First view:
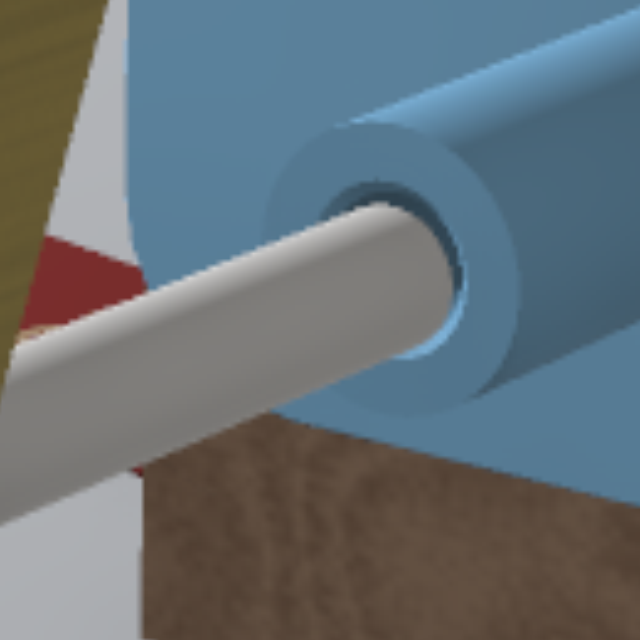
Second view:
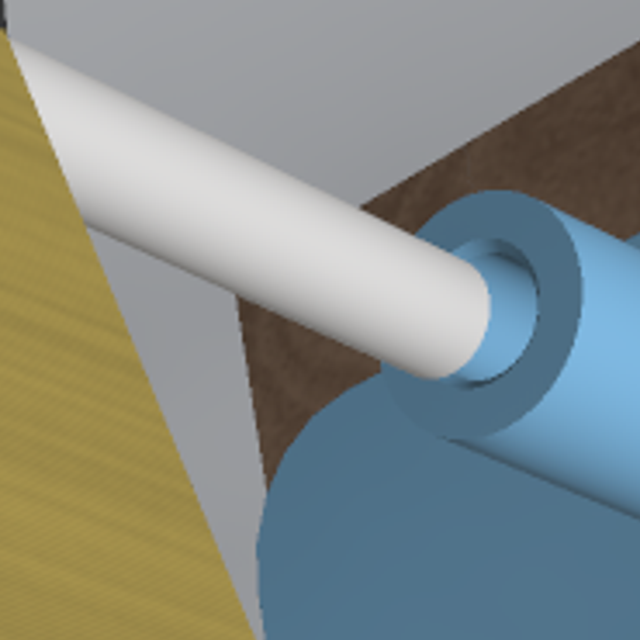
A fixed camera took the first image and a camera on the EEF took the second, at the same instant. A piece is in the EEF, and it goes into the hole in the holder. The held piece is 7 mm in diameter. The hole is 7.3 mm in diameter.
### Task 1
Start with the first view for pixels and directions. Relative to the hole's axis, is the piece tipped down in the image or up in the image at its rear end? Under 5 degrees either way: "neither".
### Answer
neither
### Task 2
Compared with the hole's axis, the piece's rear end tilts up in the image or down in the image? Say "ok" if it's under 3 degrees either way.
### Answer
ok
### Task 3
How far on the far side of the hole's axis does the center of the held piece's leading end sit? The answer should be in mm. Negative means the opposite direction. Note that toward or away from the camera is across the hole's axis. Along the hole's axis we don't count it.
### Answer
-1.3
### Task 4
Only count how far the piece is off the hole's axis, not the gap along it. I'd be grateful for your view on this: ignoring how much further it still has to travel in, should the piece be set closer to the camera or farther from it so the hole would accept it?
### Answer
farther
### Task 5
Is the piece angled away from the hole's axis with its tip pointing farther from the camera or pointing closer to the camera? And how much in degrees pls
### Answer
1 degree closer
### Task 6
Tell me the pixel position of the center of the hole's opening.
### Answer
(387, 270)
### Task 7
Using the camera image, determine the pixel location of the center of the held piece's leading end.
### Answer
(389, 277)
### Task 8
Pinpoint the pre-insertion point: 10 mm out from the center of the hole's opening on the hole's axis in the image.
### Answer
(263, 323)
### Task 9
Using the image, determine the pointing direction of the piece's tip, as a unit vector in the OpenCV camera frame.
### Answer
[0.71, -0.28, 0.64]
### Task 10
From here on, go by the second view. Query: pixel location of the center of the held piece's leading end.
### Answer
(438, 317)
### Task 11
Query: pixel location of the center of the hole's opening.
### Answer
(476, 312)
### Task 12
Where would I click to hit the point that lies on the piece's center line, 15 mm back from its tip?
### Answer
(251, 229)
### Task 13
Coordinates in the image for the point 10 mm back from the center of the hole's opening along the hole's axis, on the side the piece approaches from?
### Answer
(352, 256)
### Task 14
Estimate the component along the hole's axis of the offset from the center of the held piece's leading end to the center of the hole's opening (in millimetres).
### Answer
1.8
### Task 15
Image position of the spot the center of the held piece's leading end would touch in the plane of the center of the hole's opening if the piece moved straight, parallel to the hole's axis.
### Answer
(460, 327)
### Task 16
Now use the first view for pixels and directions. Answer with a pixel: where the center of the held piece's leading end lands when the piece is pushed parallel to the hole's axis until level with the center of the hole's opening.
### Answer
(410, 268)
